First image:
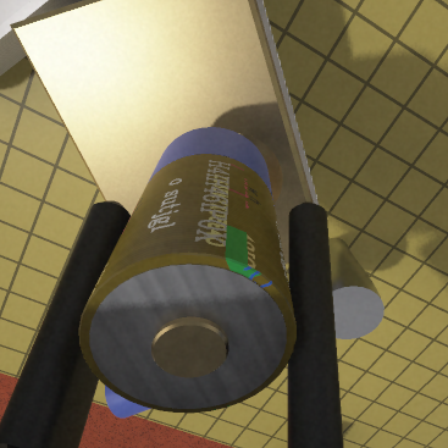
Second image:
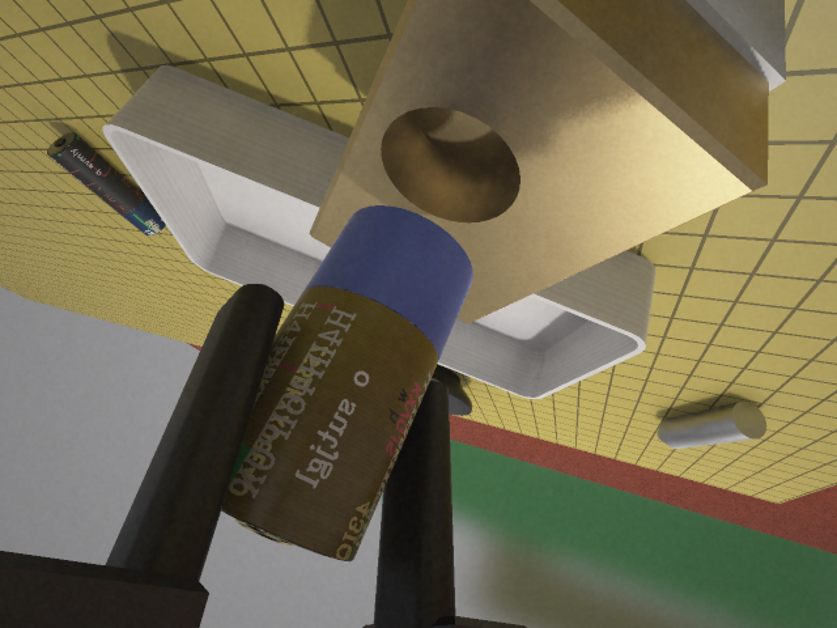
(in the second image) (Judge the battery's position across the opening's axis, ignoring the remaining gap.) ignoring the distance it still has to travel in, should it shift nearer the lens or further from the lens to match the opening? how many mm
nearer the lens, 7.5 mm

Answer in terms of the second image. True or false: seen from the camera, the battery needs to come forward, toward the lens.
True

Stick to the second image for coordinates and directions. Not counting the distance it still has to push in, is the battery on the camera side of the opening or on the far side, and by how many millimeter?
On the far side, 7.5 mm.

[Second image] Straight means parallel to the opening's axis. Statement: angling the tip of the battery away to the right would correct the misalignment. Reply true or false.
false

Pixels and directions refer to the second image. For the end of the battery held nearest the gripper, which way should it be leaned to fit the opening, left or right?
right

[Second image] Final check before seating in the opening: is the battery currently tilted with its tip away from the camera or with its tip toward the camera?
It is tilted with its tip 2° away from the camera.

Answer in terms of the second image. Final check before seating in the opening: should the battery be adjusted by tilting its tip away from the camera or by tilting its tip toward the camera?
It should be adjusted by tilting its tip 2° toward the camera.

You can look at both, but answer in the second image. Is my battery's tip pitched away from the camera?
Yes.
